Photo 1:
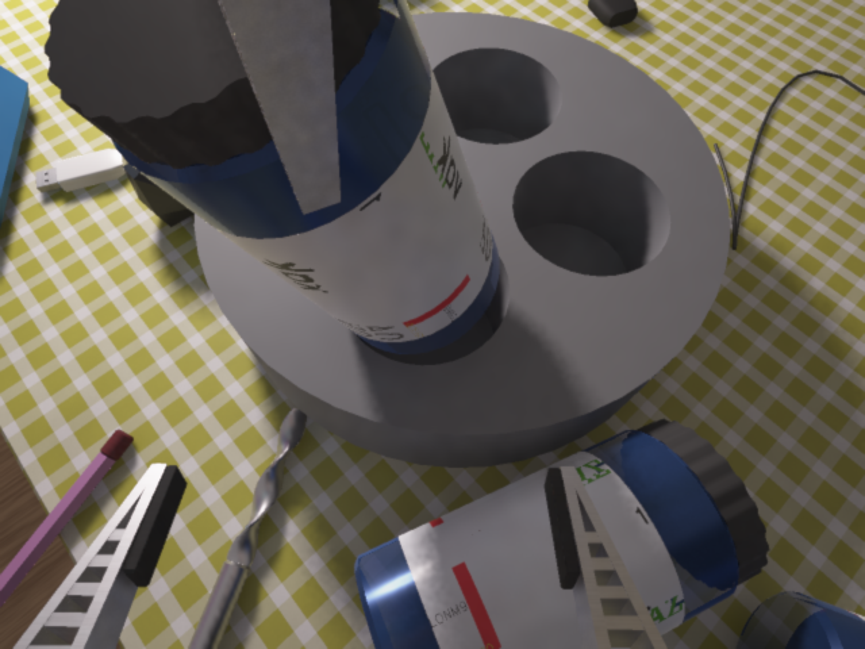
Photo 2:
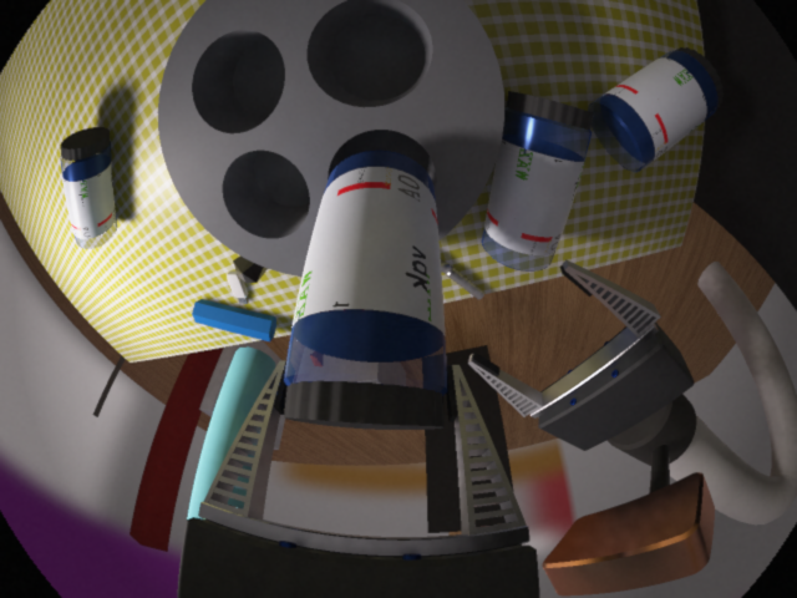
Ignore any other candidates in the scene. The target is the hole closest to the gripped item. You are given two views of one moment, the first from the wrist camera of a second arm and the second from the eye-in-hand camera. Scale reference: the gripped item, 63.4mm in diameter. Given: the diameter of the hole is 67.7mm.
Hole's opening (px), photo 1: (424, 286)
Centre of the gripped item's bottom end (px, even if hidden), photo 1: (417, 275)
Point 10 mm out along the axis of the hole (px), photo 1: (424, 273)
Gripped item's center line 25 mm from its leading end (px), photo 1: (394, 245)
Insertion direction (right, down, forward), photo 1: [-0.01, 0.45, 0.89]
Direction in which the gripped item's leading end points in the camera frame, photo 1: [0.28, 0.32, 0.91]
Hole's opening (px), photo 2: (381, 182)
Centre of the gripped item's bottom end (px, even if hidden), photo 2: (380, 193)
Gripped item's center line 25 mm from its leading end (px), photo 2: (377, 223)
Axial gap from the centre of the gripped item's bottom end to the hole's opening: 10.6 mm
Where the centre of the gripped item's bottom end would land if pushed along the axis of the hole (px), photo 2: (381, 186)
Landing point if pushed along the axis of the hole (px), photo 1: (417, 289)
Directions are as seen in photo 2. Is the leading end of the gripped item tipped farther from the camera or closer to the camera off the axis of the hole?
Closer
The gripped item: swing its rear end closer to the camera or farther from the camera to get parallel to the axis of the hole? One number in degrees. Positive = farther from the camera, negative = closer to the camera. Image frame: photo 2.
-18
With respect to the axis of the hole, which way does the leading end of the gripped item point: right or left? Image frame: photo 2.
Left
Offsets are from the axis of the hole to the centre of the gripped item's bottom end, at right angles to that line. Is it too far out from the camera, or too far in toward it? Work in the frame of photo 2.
Too far out from the camera, 3.0 mm.
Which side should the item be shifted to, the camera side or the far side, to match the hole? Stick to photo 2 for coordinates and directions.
The camera side, 3.0 mm.
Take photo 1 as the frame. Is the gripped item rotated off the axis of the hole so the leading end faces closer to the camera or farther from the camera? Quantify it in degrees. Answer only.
7° farther
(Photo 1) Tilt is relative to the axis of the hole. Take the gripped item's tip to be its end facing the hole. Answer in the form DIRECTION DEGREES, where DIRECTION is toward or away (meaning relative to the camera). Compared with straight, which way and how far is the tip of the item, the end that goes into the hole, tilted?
away 7
